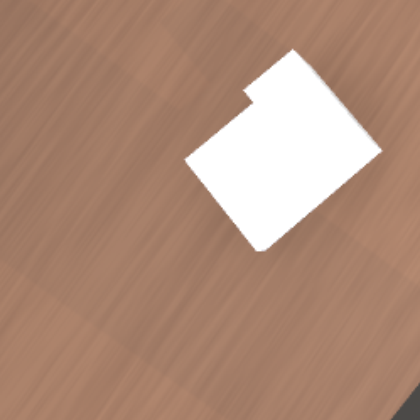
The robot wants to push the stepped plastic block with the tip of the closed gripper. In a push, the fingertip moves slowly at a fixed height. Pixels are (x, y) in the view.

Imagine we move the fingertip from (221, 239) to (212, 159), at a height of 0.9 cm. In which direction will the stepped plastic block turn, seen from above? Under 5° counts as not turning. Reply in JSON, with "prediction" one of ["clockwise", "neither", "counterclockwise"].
{"prediction": "clockwise"}
